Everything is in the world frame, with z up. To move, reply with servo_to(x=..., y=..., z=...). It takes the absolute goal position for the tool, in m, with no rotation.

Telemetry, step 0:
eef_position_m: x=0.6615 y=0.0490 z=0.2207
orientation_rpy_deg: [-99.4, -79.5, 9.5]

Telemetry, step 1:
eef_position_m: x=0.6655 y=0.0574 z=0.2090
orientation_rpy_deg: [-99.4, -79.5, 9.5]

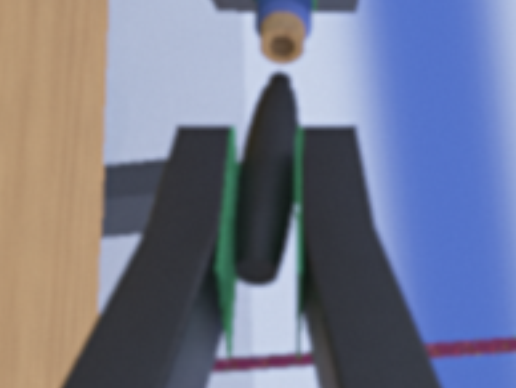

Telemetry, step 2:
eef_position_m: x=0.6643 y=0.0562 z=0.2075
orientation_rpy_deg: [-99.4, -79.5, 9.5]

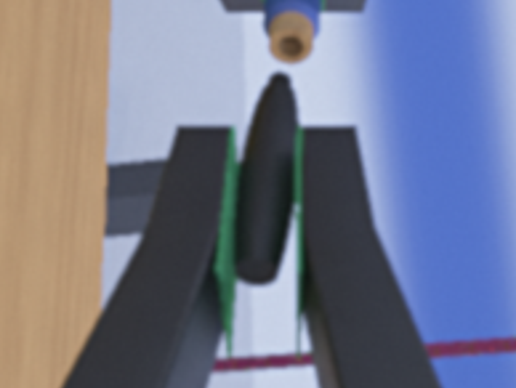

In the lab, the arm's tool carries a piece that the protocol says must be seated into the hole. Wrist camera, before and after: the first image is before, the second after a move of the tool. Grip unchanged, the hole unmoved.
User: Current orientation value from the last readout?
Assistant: [-99.4, -79.5, 9.5]

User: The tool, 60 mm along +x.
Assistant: servo_to(x=0.7243, y=0.0562, z=0.2075)
